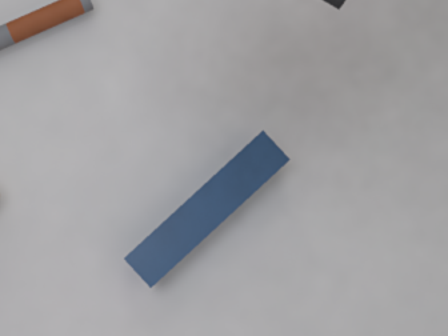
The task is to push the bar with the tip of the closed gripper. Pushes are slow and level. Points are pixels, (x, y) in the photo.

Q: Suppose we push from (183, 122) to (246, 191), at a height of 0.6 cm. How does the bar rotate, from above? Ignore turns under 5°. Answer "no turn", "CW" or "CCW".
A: CW
